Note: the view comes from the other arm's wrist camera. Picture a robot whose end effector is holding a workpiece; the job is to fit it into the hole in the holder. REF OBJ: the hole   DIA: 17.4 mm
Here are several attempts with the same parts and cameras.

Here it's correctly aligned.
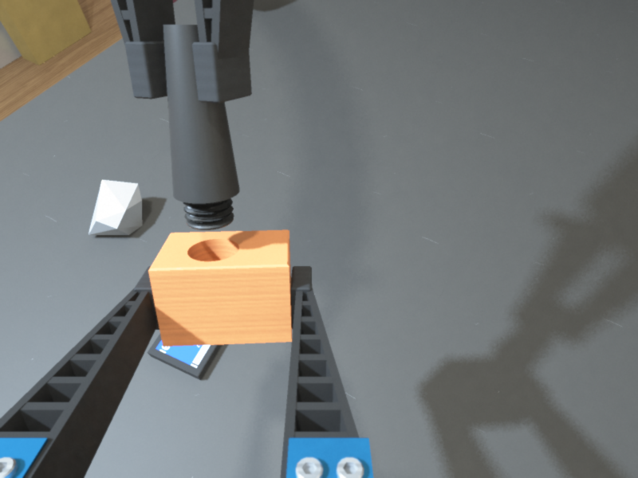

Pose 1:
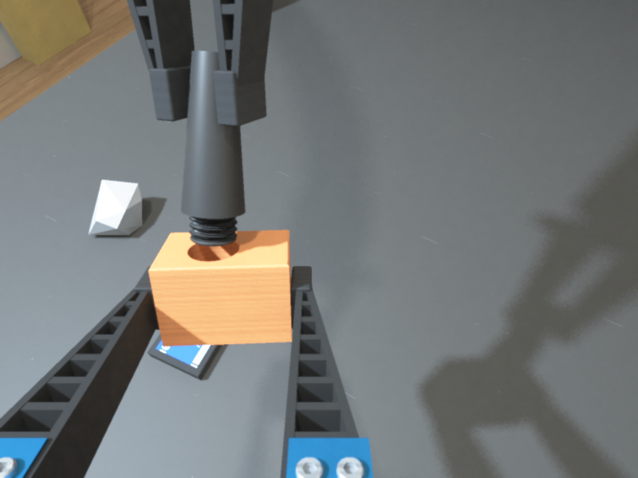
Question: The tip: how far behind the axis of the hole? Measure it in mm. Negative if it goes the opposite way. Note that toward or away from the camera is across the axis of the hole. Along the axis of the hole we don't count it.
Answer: 0.5

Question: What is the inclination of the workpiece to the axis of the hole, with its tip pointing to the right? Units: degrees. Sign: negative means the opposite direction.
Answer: -6

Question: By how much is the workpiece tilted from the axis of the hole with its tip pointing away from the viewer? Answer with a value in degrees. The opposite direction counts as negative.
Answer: -6

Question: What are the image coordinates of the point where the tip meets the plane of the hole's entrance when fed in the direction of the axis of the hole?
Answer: (214, 248)

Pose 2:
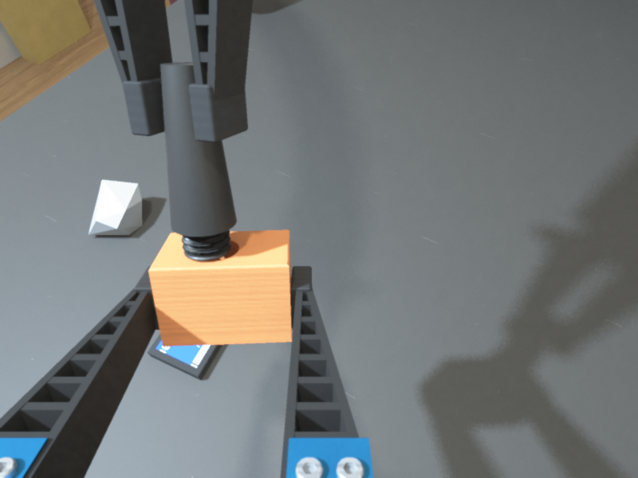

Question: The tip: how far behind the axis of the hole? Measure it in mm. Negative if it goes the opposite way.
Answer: -2.0

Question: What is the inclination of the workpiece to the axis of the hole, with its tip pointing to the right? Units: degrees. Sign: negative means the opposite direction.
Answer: 0

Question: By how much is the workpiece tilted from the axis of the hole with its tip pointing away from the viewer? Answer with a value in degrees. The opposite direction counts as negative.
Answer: 0

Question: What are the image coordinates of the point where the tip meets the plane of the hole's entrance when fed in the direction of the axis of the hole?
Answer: (208, 252)

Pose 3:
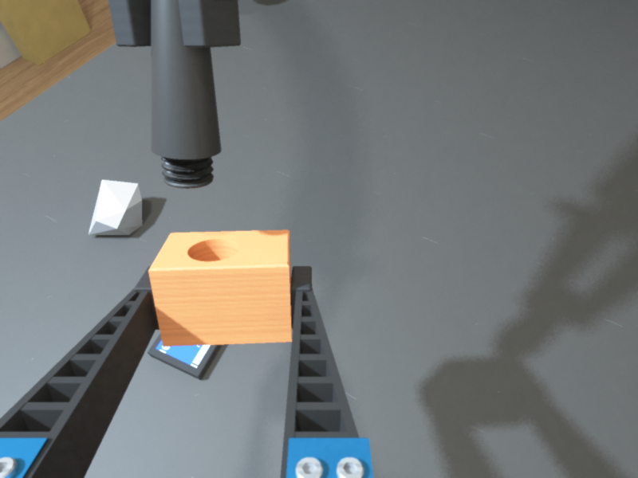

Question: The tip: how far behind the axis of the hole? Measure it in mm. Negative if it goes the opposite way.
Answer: 2.8

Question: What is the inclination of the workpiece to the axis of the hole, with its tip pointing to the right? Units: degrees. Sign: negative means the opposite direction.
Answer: -4

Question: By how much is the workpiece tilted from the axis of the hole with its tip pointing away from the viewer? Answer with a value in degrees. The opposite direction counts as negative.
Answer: 3

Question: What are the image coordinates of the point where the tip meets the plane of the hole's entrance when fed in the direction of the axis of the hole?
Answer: (197, 248)

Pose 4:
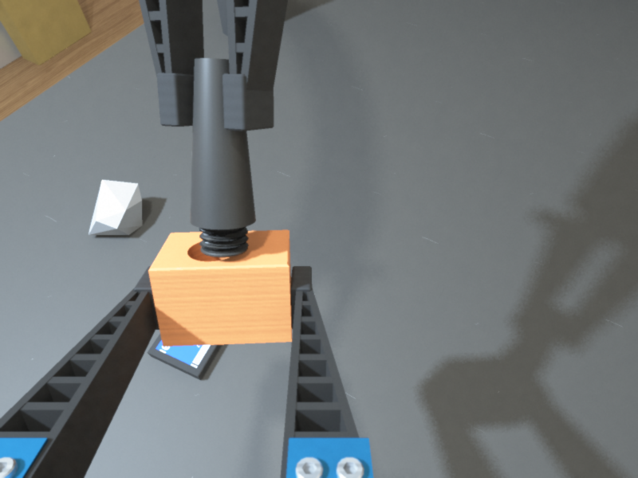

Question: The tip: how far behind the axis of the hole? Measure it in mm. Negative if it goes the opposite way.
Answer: -4.8

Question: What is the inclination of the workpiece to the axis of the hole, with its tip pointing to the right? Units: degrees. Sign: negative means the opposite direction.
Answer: -4

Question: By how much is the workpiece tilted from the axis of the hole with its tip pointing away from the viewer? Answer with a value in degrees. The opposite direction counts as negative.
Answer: -7

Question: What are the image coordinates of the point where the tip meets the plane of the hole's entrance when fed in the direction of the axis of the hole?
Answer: (225, 254)

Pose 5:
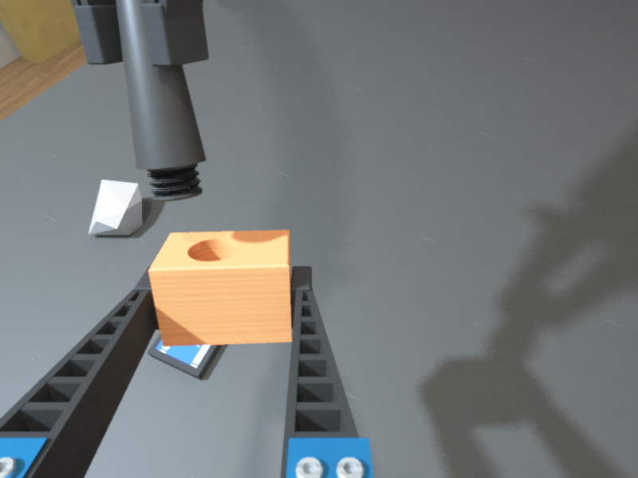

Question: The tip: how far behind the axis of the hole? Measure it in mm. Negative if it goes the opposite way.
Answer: -0.4

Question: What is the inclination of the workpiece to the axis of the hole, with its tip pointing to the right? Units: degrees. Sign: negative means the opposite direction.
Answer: 3

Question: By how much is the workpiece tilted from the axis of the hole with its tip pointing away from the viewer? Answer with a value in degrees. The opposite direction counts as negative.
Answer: -10

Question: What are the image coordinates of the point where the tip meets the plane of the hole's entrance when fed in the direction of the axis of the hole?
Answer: (186, 253)

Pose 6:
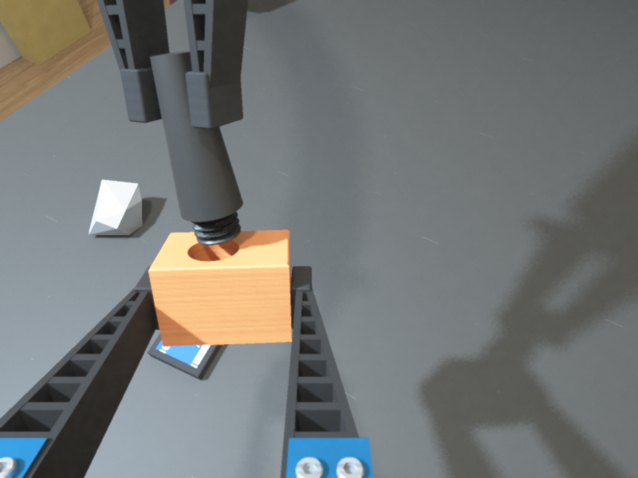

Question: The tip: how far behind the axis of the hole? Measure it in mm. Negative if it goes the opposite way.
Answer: 3.4

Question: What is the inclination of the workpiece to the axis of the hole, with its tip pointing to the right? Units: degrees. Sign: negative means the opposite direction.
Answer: 7

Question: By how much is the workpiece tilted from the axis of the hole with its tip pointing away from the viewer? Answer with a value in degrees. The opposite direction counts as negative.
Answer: 0

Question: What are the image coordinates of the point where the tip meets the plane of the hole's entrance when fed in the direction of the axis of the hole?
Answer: (220, 244)

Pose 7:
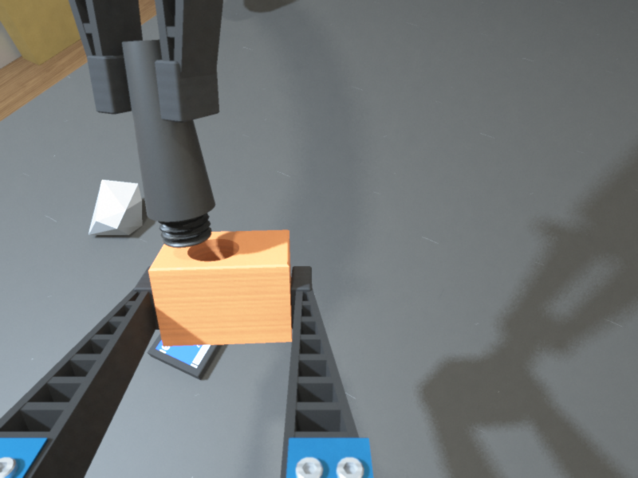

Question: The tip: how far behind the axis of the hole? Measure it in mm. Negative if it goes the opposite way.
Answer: -3.1

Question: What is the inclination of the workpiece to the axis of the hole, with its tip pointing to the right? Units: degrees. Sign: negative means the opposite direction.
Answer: 3

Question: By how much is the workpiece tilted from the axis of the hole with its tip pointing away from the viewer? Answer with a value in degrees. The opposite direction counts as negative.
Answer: -1

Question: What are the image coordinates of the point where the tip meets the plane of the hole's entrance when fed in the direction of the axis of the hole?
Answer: (190, 256)
